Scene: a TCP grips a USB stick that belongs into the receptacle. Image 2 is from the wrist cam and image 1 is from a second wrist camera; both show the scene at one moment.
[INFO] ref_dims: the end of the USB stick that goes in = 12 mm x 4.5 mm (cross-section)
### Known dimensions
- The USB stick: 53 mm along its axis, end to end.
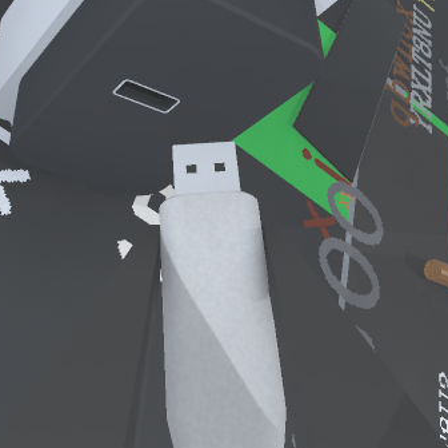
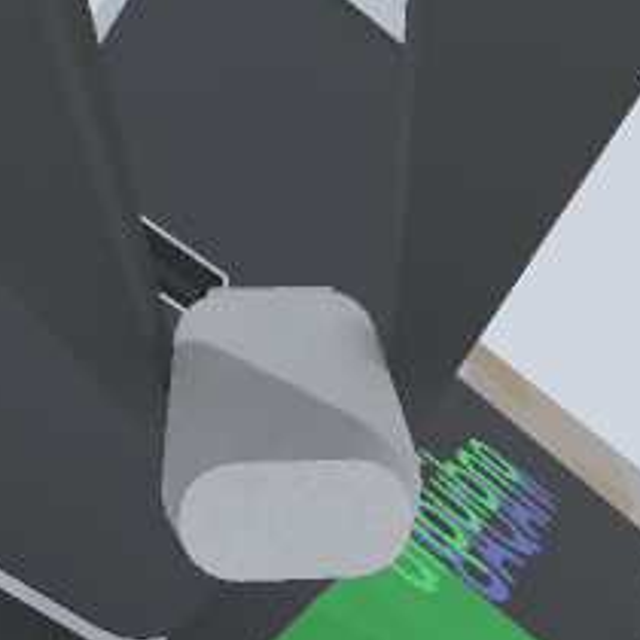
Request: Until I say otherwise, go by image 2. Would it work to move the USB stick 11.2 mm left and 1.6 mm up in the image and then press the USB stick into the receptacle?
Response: Not yet. Tilt the USB stick's rear end 3° left, pivoting on its tip. Roll it 37° clockwise, as seen from its rear end. Then make that move, and push it straight in.
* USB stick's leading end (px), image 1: (203, 148)
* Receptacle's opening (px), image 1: (146, 96)
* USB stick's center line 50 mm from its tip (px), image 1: (228, 433)
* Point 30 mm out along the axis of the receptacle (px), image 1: (143, 234)
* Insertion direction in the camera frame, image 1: [0.00, -0.81, 0.59]
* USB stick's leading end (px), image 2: (271, 310)
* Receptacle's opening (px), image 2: (162, 264)
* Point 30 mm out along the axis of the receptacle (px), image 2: (136, 353)
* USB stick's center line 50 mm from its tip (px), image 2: (294, 502)
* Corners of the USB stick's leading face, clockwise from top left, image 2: (207, 288), (332, 285), (333, 331), (209, 334)
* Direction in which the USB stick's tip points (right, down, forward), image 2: [-0.09, -0.49, 0.87]
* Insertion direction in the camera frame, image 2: [-0.05, -0.50, 0.86]
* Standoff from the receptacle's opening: 11.7 mm
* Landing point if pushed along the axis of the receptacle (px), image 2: (272, 278)
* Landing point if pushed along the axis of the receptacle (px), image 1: (201, 99)
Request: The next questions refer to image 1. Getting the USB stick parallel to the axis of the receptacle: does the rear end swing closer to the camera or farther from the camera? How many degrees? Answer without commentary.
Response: Farther, 1°
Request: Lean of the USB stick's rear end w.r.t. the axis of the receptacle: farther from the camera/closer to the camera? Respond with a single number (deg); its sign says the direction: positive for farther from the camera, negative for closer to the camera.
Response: -1
